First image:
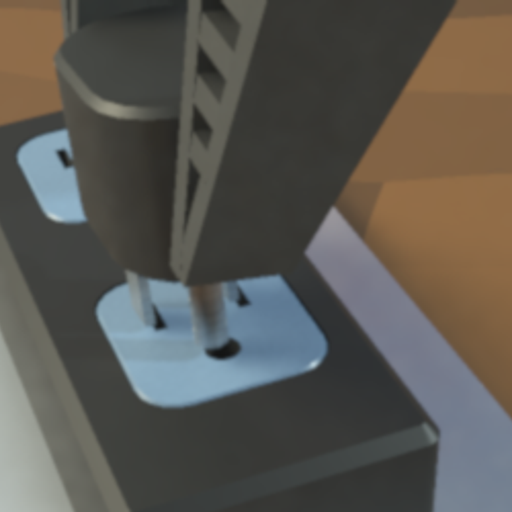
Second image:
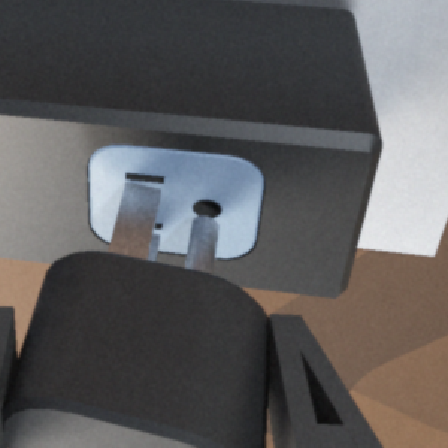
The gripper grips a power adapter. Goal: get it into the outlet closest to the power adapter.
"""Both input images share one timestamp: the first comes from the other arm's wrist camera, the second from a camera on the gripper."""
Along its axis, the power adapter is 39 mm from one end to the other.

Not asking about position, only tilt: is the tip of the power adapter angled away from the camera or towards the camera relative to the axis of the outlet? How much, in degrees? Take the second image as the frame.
0°
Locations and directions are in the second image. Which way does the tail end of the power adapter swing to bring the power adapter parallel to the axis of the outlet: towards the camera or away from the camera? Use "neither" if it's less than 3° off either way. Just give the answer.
neither
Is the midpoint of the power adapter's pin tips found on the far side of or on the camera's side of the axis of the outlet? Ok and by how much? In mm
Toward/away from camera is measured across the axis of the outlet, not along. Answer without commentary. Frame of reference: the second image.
1.5 mm to the far side
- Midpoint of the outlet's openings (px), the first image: (208, 324)
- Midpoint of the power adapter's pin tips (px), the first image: (197, 321)
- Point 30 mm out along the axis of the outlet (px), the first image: (192, 133)
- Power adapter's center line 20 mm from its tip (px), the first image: (180, 192)
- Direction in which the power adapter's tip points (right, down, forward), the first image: [0.14, 0.77, 0.62]
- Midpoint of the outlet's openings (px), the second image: (173, 205)
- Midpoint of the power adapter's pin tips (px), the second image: (172, 215)
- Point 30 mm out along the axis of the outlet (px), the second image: (161, 388)
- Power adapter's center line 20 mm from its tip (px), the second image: (151, 328)
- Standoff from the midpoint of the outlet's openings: 1.0 mm
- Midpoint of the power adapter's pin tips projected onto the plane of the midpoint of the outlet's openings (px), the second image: (172, 210)
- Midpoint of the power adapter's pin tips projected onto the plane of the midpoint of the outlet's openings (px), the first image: (198, 327)
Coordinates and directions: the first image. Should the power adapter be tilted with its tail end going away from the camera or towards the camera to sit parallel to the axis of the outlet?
Towards
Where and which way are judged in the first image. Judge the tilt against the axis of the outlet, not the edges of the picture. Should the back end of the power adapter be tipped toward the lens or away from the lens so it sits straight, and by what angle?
Toward the lens, 6°
